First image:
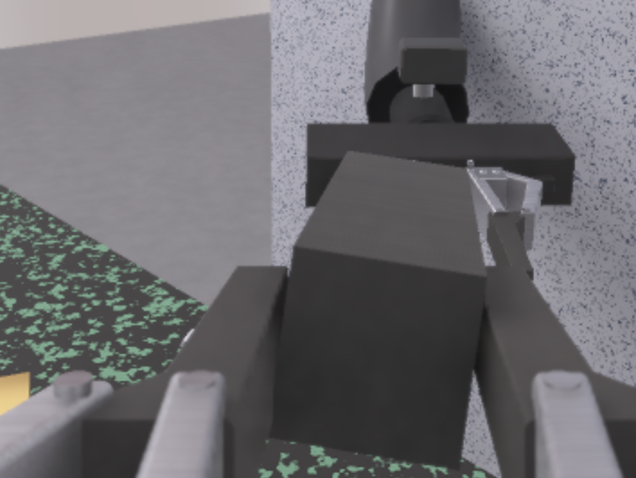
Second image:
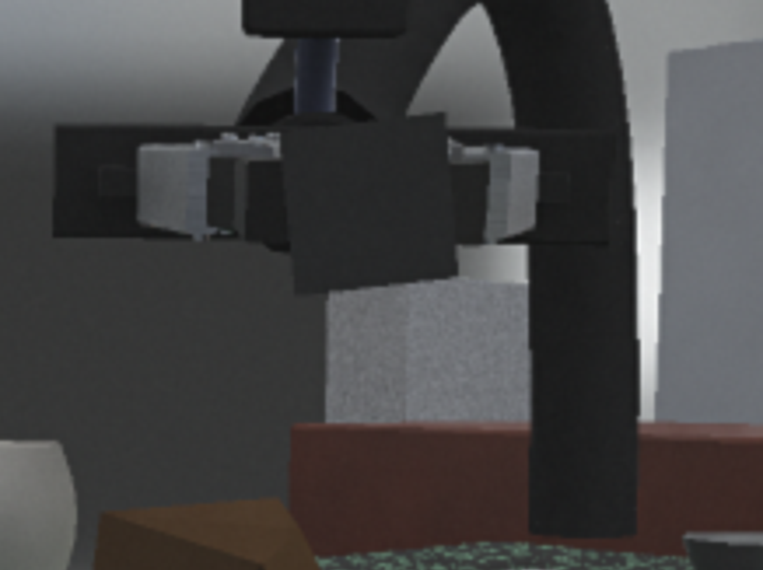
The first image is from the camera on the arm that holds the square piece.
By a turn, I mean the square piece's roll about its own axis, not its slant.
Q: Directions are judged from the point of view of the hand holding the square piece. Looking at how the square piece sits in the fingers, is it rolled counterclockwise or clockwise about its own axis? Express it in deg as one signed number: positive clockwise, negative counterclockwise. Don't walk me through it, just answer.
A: 8.0
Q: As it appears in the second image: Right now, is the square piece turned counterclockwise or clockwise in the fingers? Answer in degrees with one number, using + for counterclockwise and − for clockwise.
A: 8.0
